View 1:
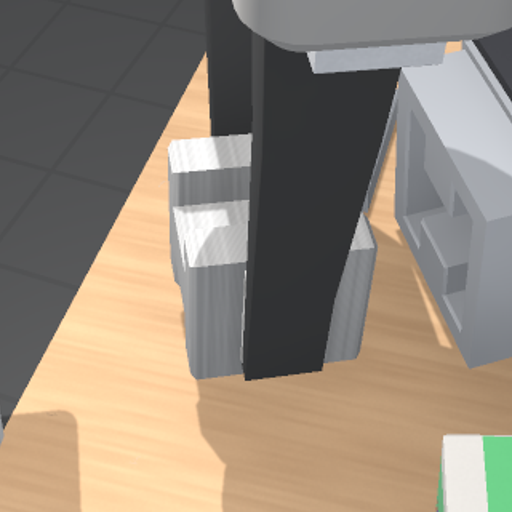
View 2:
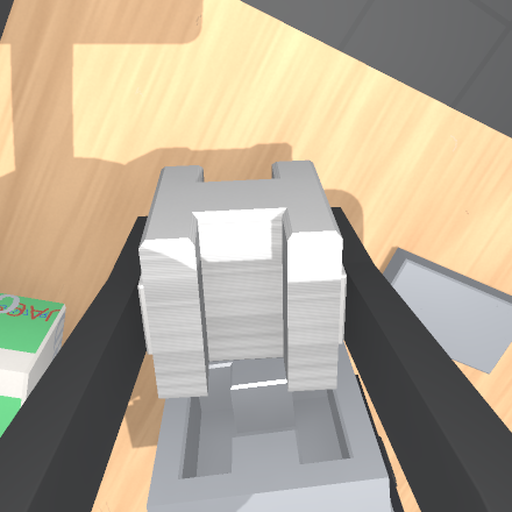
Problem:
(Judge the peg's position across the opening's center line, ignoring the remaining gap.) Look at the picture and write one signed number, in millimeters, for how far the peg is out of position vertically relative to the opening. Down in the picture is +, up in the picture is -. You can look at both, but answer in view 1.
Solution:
+0.7 mm
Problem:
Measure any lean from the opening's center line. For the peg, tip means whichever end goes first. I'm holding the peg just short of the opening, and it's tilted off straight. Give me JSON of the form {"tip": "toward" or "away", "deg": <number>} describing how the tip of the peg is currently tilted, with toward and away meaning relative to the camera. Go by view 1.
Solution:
{"tip": "away", "deg": 2}
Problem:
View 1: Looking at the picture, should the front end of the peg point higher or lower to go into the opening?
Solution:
higher
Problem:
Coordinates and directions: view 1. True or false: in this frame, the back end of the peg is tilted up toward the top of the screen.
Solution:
True
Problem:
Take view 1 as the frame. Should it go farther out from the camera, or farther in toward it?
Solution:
Farther out from the camera, 1.6 mm.
